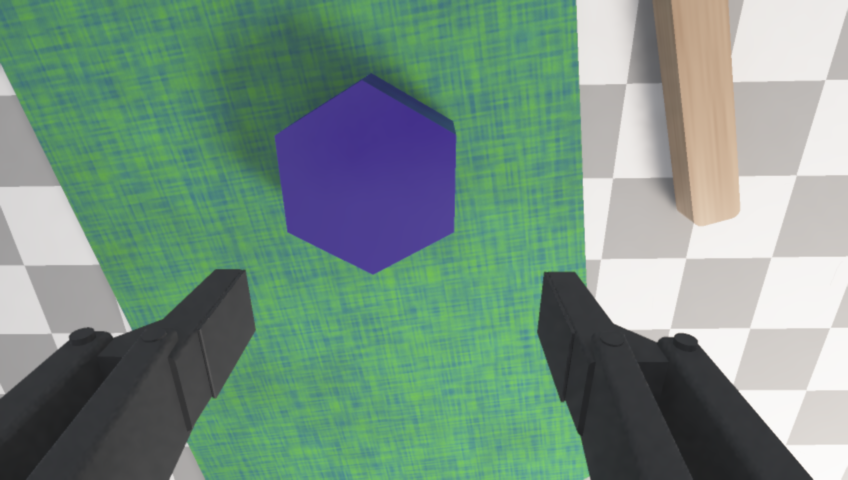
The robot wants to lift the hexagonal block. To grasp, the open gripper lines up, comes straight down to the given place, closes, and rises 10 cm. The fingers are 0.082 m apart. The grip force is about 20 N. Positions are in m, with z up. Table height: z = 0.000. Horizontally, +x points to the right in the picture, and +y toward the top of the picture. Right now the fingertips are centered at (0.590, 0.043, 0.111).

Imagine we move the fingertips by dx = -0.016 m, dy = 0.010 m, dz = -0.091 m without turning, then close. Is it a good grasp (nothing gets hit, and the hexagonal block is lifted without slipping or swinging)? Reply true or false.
true
